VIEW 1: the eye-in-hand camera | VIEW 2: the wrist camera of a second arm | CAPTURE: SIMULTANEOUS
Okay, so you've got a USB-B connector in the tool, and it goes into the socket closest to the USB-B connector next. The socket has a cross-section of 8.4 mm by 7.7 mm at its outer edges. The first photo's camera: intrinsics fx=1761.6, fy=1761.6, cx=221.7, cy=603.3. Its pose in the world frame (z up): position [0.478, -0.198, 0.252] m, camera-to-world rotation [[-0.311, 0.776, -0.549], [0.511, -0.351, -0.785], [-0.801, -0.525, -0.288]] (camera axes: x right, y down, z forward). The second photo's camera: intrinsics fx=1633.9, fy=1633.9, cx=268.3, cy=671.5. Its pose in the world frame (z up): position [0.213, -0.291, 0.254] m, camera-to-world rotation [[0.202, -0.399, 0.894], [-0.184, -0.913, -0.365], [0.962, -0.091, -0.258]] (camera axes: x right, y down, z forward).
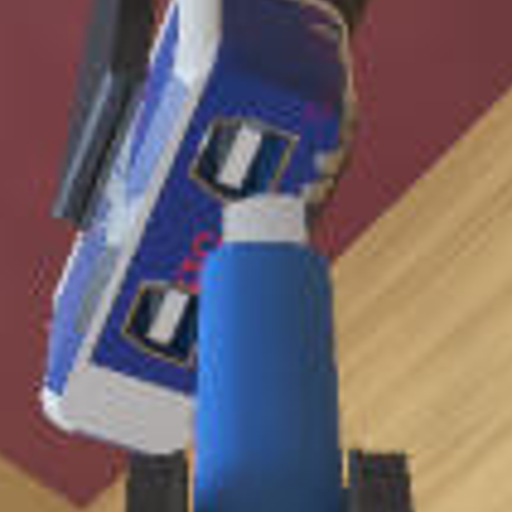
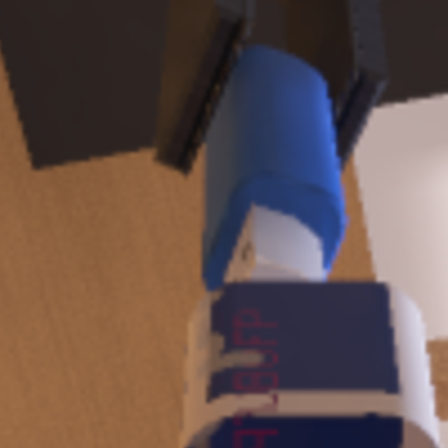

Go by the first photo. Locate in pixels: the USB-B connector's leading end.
[263, 230]
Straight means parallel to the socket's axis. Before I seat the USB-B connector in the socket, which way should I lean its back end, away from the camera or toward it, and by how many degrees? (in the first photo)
Toward the camera, by 4 degrees.
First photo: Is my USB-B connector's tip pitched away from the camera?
No.
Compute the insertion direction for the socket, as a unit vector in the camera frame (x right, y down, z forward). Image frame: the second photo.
[0.01, 0.68, -0.74]
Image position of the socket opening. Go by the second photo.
[306, 378]
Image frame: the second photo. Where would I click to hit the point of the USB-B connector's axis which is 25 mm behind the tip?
[270, 198]
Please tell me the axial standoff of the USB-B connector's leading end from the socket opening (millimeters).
11.8
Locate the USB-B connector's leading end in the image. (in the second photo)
[277, 308]
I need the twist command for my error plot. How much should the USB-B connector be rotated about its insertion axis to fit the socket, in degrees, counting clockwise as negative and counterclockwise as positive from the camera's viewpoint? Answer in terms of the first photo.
-20°
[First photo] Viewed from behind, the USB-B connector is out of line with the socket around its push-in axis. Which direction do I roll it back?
Clockwise
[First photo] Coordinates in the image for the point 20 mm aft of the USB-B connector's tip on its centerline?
[264, 361]
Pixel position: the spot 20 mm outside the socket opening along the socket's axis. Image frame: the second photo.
[301, 263]
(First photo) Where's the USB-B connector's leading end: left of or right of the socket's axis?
Right
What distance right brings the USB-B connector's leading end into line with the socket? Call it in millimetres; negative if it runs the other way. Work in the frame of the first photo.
-2.1
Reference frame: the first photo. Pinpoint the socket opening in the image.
[240, 161]
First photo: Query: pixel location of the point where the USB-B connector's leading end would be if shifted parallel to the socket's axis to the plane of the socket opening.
[261, 170]
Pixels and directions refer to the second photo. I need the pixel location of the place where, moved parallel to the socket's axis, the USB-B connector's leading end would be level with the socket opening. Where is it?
[279, 379]
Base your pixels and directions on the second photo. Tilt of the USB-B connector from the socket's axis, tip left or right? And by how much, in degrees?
1° right
